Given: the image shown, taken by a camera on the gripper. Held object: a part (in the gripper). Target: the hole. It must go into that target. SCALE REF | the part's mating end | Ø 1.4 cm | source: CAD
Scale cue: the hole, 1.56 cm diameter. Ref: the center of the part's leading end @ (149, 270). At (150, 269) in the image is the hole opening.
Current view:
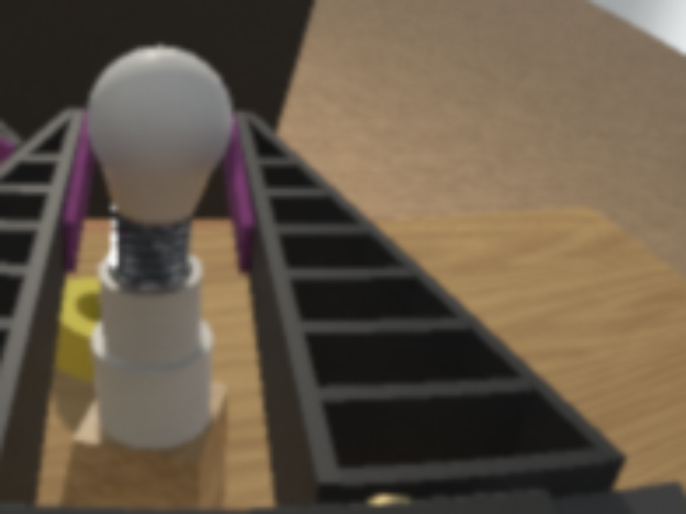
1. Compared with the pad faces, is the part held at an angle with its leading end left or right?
Left

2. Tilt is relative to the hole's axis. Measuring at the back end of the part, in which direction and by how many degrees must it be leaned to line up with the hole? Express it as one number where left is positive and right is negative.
+4°

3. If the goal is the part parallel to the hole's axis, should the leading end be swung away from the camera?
No

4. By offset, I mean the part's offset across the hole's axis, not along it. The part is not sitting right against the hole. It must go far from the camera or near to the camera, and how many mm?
Far from the camera, by 3.8 mm.

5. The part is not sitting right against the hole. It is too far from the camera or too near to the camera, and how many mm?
Too near to the camera, by 3.8 mm.

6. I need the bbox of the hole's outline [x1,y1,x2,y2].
[107, 248, 192, 291]

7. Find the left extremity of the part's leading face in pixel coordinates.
(111, 268)

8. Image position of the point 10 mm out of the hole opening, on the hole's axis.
(149, 220)

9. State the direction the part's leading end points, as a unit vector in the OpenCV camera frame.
[-0.08, 0.91, 0.41]

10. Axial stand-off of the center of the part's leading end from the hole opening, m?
0.0020 m

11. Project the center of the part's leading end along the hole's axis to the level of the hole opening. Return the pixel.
(149, 280)
